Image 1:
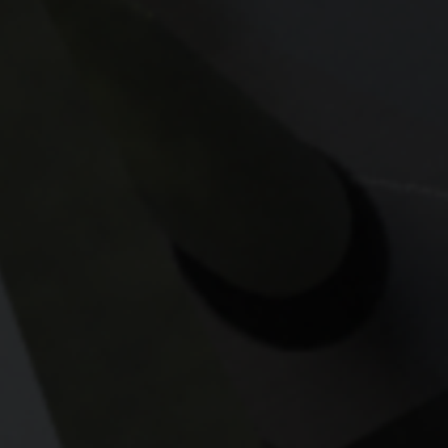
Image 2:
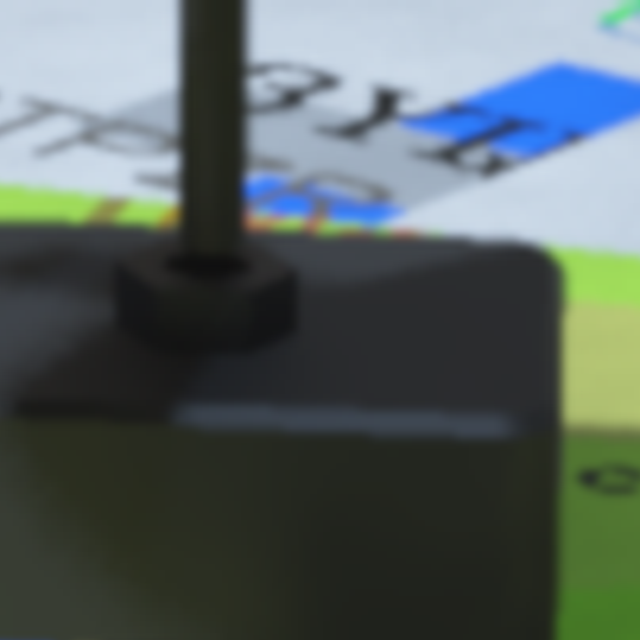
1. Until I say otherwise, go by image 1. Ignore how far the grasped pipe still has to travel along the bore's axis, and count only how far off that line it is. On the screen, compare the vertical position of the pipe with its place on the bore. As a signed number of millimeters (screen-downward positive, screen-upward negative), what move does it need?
+0.6 mm

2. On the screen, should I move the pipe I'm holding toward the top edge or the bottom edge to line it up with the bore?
bottom
